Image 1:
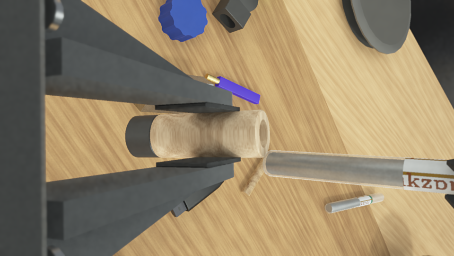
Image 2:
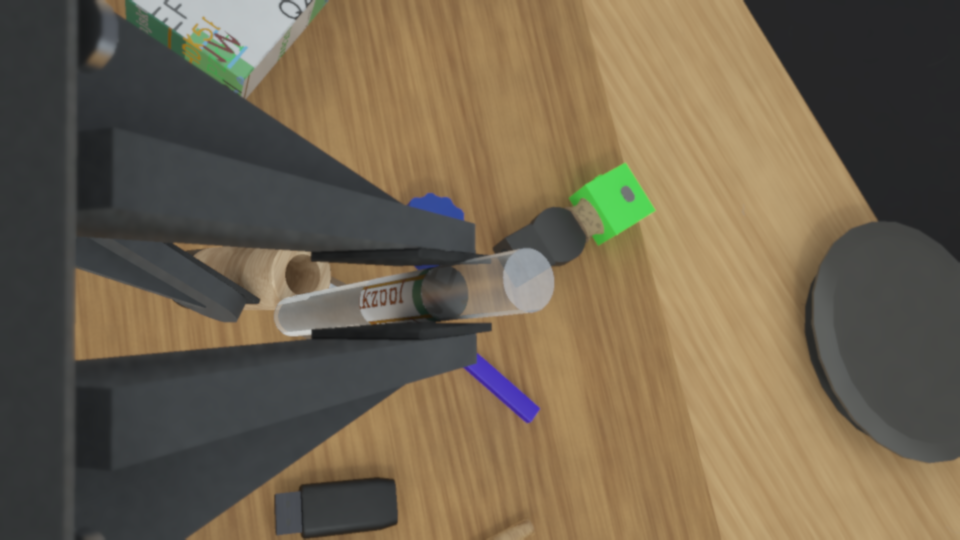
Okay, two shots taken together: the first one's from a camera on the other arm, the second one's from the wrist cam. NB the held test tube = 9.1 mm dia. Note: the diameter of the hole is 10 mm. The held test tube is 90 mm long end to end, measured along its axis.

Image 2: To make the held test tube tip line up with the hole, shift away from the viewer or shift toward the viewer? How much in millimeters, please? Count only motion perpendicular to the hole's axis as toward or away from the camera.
Away, 4.0 mm
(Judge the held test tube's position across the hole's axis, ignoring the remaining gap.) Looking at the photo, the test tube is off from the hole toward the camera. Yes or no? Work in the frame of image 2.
Yes
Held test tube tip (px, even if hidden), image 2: [291, 316]
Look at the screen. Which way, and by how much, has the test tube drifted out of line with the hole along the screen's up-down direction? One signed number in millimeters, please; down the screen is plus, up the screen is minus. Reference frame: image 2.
+9.7 mm
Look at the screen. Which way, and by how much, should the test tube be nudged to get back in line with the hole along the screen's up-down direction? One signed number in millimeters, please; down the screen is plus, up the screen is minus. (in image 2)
-9.7 mm
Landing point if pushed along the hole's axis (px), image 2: [288, 316]
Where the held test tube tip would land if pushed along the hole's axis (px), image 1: [265, 162]
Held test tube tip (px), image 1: [268, 162]
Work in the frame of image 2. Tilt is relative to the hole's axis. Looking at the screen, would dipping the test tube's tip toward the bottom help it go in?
No
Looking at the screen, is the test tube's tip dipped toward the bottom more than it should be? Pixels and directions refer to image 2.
Yes
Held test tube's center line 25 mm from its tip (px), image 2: [336, 309]
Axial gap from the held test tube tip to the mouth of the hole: 1.1 mm
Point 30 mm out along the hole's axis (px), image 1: [352, 131]
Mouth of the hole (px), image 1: [263, 133]
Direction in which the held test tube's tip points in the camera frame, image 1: [-0.82, -0.01, 0.57]
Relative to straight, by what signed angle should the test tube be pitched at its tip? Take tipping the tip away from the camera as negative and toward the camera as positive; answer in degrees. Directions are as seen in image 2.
+12.5°
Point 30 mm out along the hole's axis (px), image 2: [385, 271]
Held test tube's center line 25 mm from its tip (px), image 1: [337, 168]
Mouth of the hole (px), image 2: [303, 275]
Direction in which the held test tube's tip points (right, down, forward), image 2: [-0.57, 0.11, 0.81]
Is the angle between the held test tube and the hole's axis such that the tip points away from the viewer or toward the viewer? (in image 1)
Away
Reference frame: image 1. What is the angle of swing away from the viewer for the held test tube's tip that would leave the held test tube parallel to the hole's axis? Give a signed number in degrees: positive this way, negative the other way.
-12.8
